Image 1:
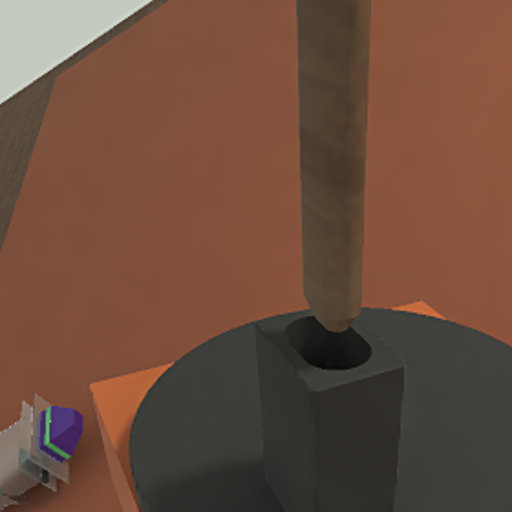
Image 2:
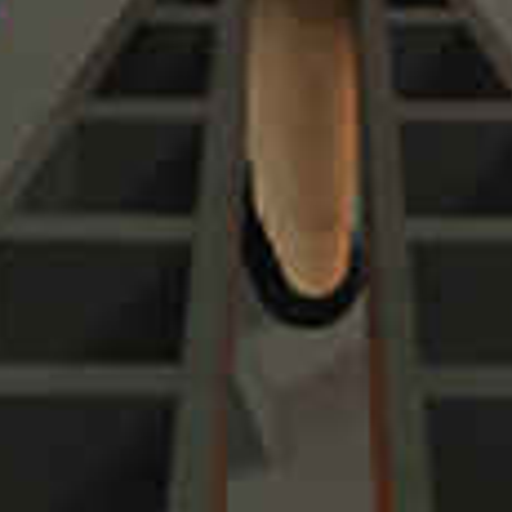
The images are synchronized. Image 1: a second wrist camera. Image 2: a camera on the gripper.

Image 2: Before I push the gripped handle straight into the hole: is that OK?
Yes. It's lined up and straight, so guide it straight in.
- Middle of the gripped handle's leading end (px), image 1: (331,320)
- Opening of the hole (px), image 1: (327,341)
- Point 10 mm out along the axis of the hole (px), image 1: (327,293)
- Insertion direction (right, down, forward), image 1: [-0.02, 0.82, 0.57]
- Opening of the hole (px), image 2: (293,234)
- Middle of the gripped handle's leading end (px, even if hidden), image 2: (300,237)
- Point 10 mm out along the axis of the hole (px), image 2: (293,208)
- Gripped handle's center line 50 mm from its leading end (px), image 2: (300,74)
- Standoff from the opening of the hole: 5.6 mm
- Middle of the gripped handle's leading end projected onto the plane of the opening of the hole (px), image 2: (300,251)
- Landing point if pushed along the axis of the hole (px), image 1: (331,346)
